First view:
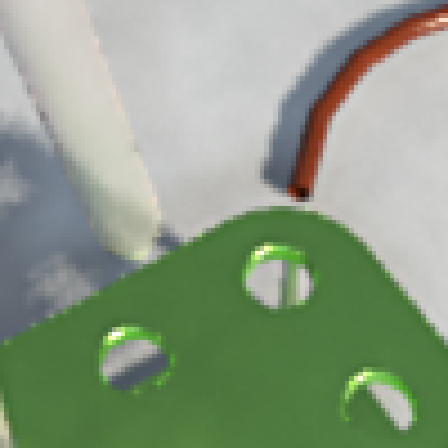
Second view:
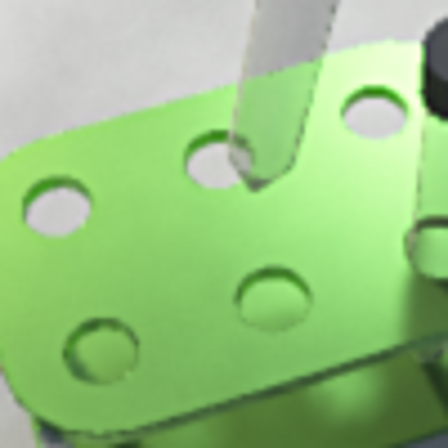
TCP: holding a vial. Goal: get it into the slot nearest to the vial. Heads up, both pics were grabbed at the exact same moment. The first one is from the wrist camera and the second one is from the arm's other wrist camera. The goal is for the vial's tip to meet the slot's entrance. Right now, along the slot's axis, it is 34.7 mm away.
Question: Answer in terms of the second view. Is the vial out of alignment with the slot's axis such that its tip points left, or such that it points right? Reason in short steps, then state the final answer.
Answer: Tip at (253, 185)
30 mm back along its center line: (283, 57)
If it were straight, that would be at (246, 61)
The difference has a component of 37.4 px right
At about 7.64 px/mm, that's 37.4 / 7.64 = 4.9 mm
Its top leans asin(4.9 / 30) = 9° that way, so its tip points left
So: Left

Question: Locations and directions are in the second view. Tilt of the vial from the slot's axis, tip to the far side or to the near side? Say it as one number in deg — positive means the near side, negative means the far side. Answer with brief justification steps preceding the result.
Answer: Tip at (253, 185)
30 mm back along its center line: (283, 57)
If it were straight, that would be at (246, 61)
The difference has a component of 4.5 px to the far side
At about 6.05 px/mm, that's 4.5 / 6.05 = 0.7 mm
Its top leans asin(0.7 / 30) = 1° that way, so its tip points to the near side
So: 1

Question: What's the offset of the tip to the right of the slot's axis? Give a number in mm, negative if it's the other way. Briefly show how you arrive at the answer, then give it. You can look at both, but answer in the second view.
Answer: Tip at (253, 185), slot at (273, 299)
Gap along the axis ≈ 34.7 mm
Pushed straight in, it lands at (261, 296)
Its miss has a component of 12.1 px left
Scale that way ≈ 5.98 px/mm
Offset = 12.1 / 5.98 = 2.0 mm
So: -2.0
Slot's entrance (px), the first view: (134, 360)
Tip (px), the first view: (139, 252)
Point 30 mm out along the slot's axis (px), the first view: (127, 269)
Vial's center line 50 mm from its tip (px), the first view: (61, 63)
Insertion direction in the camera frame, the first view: [0.17, 0.60, 0.79]
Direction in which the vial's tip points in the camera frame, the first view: [0.32, 0.53, 0.79]
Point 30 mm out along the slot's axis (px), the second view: (268, 205)
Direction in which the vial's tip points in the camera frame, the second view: [-0.16, 0.66, 0.73]
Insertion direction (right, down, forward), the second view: [0.00, 0.64, 0.77]
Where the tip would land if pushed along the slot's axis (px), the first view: (147, 360)
